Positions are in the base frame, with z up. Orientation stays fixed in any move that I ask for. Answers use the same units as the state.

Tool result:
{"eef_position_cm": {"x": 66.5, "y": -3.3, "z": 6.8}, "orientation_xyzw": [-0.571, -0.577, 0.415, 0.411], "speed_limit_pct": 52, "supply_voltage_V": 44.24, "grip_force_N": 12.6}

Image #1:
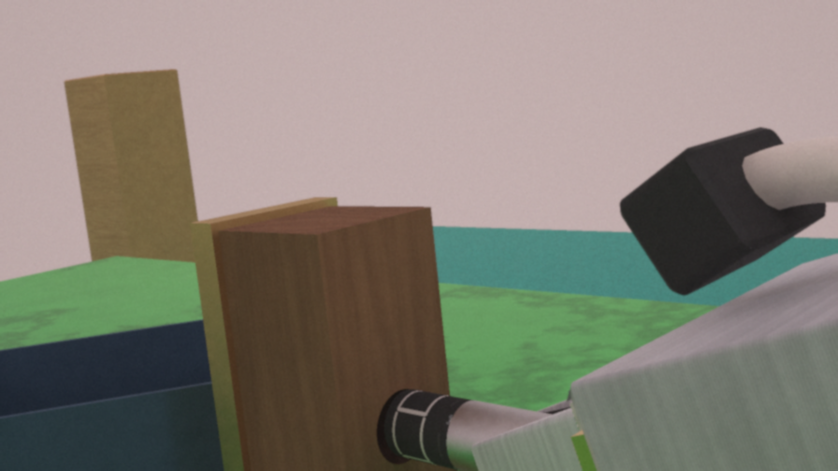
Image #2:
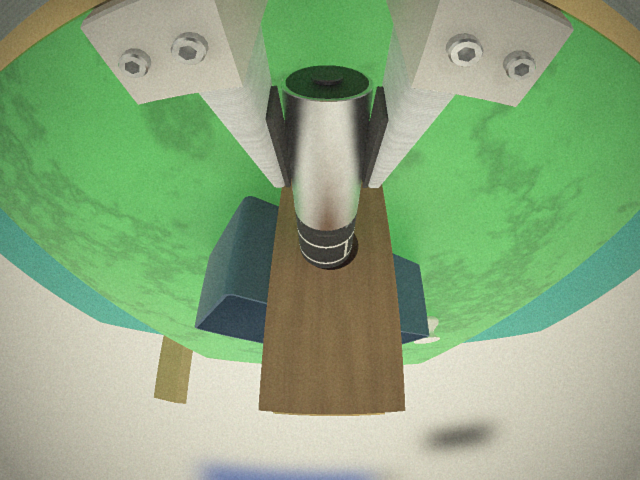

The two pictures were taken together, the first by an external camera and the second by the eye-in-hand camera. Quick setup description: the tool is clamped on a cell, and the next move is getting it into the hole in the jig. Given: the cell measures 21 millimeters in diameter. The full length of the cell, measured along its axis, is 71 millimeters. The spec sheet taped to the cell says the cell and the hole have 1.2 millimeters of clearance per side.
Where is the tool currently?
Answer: {"x": 66.5, "y": -3.3, "z": 6.8}
